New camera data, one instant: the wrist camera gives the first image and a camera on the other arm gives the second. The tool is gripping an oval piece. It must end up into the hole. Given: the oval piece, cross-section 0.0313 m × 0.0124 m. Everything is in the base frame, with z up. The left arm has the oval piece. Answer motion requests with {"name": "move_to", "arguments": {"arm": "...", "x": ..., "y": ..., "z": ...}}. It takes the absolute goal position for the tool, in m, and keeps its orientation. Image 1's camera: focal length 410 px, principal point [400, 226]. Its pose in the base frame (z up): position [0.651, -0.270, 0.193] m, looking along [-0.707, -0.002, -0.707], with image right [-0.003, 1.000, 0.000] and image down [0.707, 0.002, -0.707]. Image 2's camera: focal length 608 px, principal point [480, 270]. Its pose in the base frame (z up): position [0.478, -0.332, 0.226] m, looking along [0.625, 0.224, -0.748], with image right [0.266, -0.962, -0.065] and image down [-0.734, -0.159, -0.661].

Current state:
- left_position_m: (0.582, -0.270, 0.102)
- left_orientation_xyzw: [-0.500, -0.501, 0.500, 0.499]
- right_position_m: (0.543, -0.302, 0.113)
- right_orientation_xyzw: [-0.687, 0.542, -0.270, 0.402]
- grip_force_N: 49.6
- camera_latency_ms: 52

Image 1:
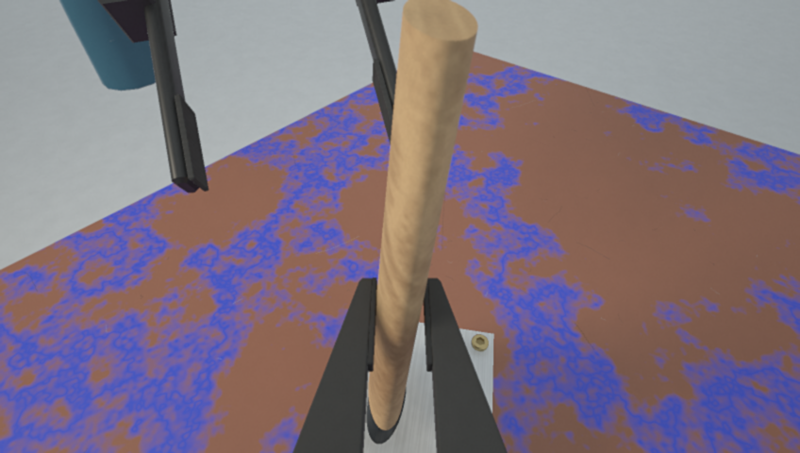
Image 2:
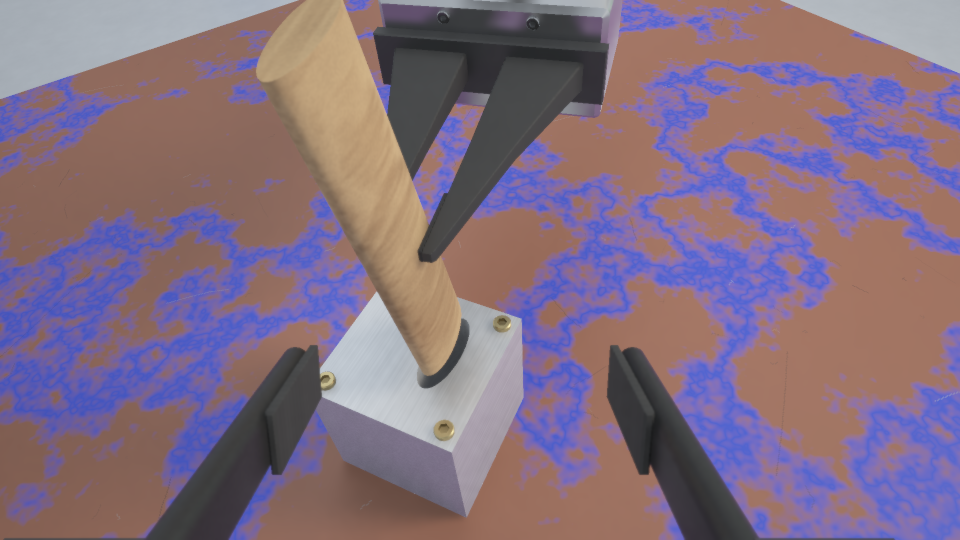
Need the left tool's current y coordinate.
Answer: -0.270 m
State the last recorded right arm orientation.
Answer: [-0.687, 0.542, -0.270, 0.402]
